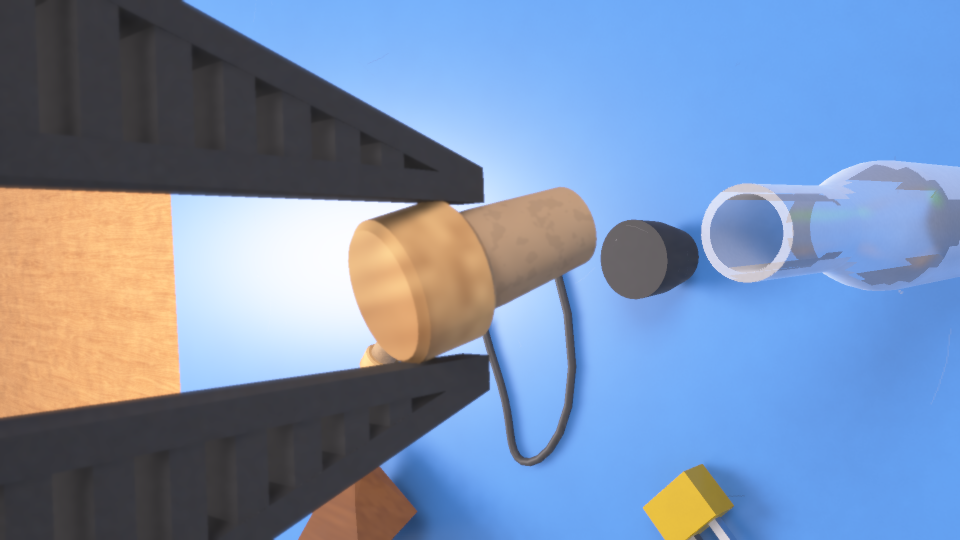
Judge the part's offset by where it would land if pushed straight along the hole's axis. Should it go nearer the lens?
Yes
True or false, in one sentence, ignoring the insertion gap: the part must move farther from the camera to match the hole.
False, it must not move farther from the camera.
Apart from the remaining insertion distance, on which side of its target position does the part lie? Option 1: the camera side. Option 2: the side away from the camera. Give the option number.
2
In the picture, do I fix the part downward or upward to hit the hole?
Fix it downward in the picture.
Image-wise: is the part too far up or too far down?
Too far up
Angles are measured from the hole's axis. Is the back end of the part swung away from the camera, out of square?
Yes
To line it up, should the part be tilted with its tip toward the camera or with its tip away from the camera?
Tilt it 13° with its tip away from the camera.
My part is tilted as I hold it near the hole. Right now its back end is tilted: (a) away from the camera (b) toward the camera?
a
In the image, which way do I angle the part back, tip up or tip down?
Tip down
